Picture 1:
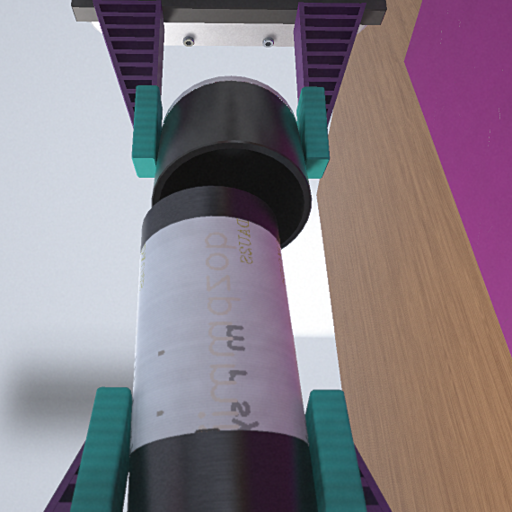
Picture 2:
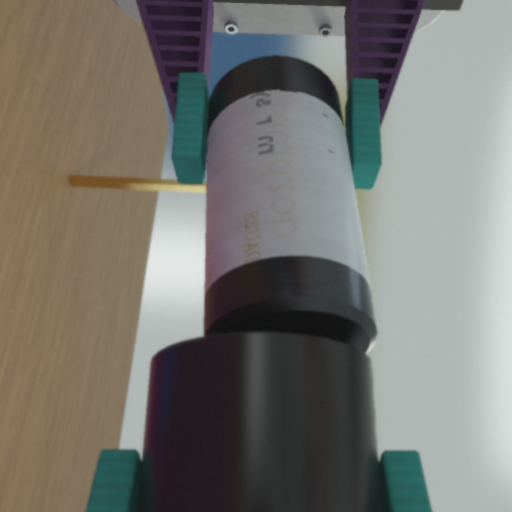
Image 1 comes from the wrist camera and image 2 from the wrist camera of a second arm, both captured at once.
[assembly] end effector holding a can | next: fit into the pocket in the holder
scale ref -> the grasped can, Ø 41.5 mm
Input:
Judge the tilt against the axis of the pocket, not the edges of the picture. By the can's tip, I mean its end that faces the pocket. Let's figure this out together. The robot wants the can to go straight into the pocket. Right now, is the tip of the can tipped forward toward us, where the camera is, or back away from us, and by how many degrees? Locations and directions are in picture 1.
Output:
Forward toward us, 9.8 degrees.
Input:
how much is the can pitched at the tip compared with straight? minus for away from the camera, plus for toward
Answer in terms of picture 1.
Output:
+9.8°
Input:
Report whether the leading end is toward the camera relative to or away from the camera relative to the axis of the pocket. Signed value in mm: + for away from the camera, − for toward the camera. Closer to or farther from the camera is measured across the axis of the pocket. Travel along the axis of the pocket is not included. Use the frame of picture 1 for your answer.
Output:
3
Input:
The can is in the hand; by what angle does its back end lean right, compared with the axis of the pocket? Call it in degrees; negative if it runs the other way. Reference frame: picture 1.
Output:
2.6
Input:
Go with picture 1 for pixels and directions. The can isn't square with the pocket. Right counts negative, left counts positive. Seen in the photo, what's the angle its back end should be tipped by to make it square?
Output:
2.6°
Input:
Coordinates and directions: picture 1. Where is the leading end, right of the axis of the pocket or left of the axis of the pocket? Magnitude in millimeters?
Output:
7 mm left
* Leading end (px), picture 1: (209, 226)
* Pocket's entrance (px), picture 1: (231, 209)
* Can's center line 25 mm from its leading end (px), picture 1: (212, 297)
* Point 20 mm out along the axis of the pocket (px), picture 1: (232, 255)
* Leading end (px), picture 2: (290, 350)
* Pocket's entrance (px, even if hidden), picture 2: (262, 366)
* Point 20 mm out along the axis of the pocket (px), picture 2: (262, 286)
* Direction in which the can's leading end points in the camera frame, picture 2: [0.05, 0.85, -0.53]
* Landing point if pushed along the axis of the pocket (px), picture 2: (291, 370)
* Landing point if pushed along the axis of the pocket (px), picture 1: (210, 216)
